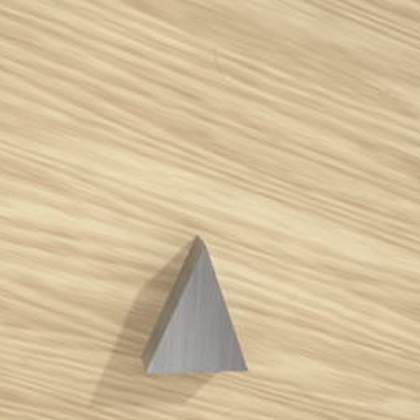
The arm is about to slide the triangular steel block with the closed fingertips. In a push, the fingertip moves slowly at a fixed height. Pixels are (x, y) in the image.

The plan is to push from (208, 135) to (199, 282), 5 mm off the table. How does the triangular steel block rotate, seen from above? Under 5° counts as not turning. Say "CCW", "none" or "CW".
none
